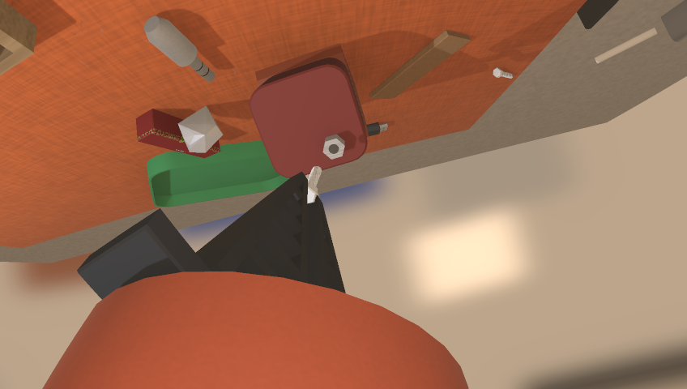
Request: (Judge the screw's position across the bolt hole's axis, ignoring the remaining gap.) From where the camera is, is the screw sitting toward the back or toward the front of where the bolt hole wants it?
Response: back
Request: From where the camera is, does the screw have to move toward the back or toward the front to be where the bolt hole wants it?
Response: front
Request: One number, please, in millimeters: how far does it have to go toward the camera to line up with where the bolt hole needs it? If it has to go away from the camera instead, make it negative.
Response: +5.5 mm
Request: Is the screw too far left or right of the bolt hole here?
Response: left
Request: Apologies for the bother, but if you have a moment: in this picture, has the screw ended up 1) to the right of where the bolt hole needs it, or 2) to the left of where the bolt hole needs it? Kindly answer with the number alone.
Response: 2
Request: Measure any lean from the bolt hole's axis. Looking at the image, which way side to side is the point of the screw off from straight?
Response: Right
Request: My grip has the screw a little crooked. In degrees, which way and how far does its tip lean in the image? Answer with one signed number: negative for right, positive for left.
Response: -5.9°
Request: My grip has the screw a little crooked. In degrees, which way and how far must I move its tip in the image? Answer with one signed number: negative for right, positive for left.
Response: 5.9°
